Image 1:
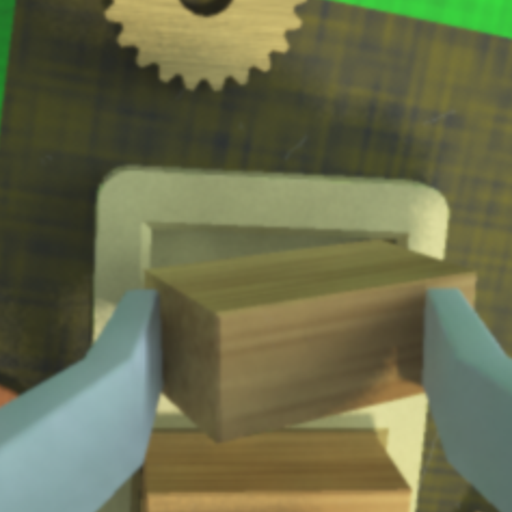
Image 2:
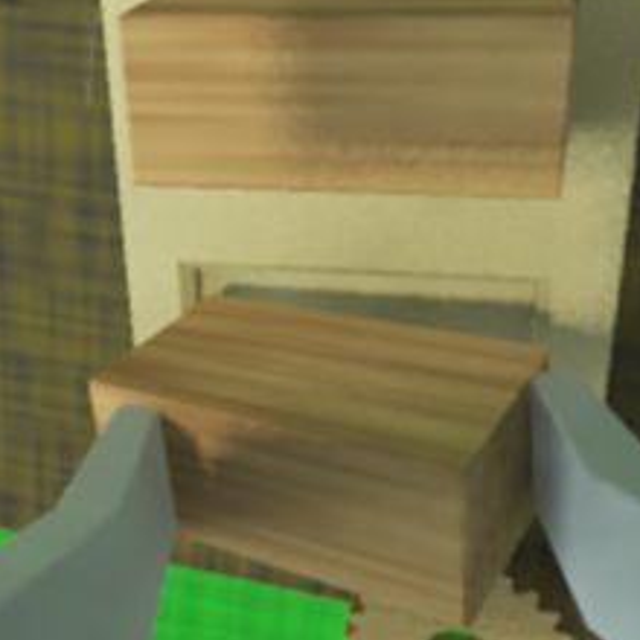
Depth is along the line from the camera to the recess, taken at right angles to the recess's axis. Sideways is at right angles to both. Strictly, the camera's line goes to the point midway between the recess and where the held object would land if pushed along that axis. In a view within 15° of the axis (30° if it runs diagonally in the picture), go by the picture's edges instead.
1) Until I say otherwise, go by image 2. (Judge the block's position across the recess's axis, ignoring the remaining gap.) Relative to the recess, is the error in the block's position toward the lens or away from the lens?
Toward the lens
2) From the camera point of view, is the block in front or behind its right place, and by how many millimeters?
In front, 1.0 mm
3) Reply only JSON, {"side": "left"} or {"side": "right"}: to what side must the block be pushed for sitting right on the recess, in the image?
{"side": "left"}
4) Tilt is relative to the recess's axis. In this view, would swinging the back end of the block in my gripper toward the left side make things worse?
Yes
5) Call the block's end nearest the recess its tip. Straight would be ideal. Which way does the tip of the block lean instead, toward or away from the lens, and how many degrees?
Toward the lens, 4°
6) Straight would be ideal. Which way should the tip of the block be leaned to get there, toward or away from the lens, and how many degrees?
Away from the lens, 4°
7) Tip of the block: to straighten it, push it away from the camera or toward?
Away
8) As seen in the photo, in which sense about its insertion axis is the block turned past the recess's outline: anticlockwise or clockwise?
anticlockwise
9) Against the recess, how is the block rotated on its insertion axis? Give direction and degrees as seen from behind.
Anticlockwise 4°
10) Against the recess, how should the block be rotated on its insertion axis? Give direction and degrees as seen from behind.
Clockwise 4°
